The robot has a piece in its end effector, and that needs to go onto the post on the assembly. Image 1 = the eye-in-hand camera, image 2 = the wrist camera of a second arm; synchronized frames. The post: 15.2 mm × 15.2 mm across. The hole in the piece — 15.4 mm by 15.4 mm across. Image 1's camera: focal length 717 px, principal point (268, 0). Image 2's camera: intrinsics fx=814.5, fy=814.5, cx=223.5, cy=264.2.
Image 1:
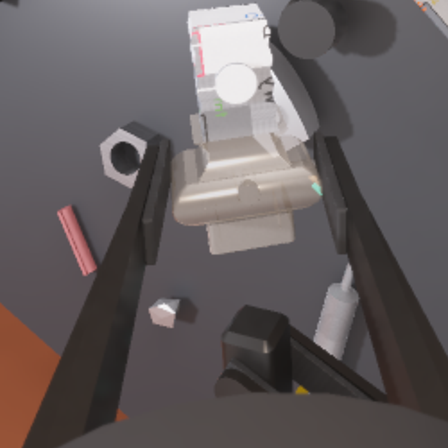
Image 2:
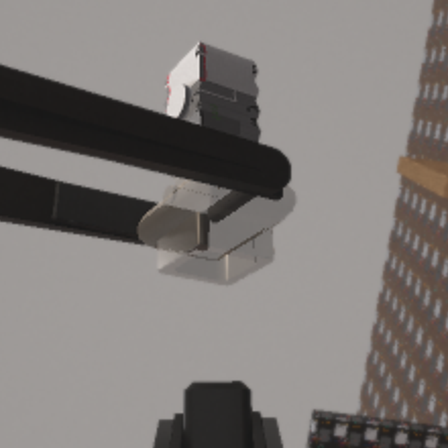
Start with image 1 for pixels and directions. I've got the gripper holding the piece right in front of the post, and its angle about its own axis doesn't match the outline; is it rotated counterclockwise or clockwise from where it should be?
It's rotated 31.9° counterclockwise from where it should be.

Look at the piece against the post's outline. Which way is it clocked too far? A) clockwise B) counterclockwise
B

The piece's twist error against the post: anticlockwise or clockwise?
The twist error is anticlockwise.

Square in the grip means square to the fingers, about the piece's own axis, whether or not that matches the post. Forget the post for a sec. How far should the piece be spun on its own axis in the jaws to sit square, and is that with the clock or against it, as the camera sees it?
5.7 degrees with the clock

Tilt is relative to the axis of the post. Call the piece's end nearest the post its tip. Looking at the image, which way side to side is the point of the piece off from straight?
Right
